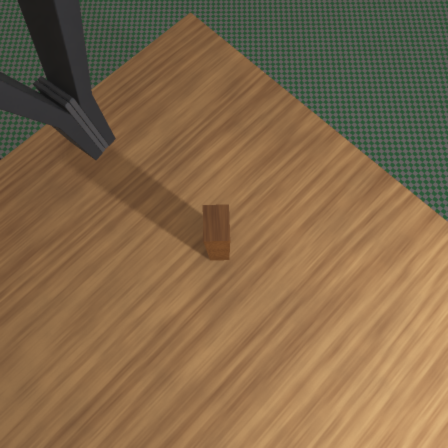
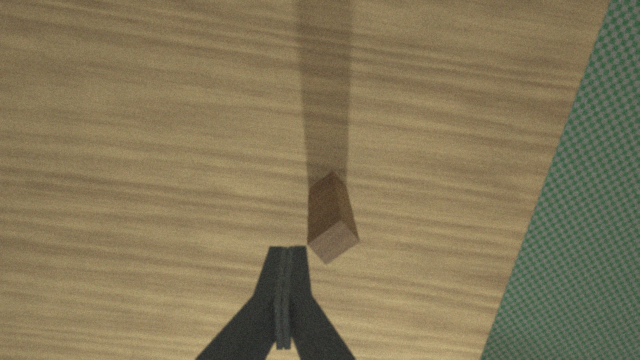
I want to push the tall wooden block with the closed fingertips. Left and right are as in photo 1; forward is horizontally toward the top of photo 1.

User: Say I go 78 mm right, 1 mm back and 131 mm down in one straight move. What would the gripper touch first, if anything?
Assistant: The tall wooden block
